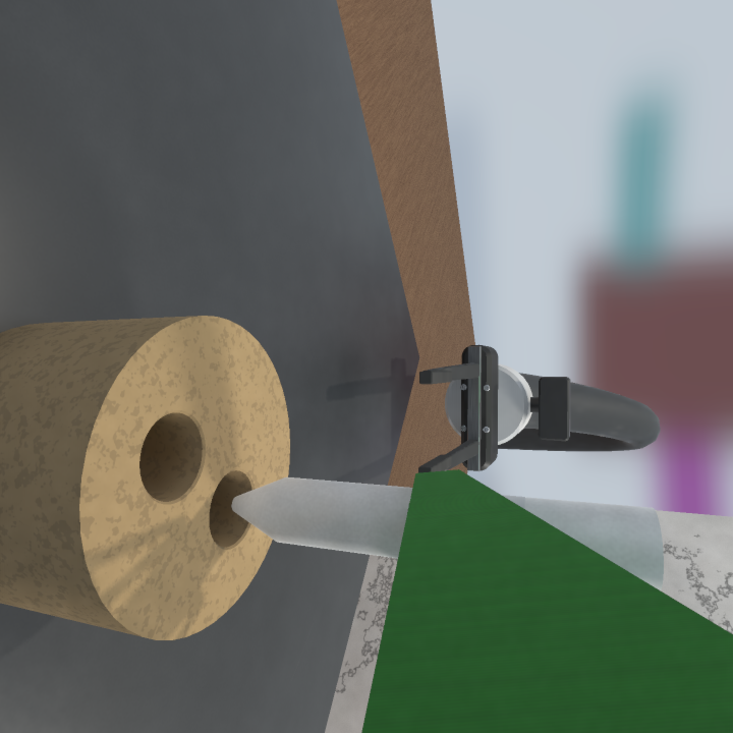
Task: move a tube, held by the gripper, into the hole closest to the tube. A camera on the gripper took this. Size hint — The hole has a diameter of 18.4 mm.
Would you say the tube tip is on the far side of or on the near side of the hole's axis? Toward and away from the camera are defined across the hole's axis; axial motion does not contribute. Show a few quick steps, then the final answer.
Tip at [236, 503], hole at [234, 508]
Gap along the axis ≈ 1.2 mm
Pushed straight in, it lands at [232, 503]
Its miss has a component of 2.9 px to the near side
Scale that way ≈ 2.31 px/mm
Offset = 2.9 / 2.31 = 1.3 mm
So: near side
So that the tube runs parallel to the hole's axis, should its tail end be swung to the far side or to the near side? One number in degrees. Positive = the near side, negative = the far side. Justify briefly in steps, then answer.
Tip at [236, 503]
50 mm back along its center line: [437, 525]
If it were straight, that would be at [437, 526]
The difference has a component of 0.2 px to the far side
At about 0.95 px/mm, that's 0.2 / 0.95 = 0.2 mm
Its tail end leans asin(0.2 / 50) = 0° that way
So: 0
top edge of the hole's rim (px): [240, 470]
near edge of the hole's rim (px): [211, 505]
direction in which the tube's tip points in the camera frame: [-0.94, 0.00, 0.34]
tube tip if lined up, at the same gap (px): [238, 508]
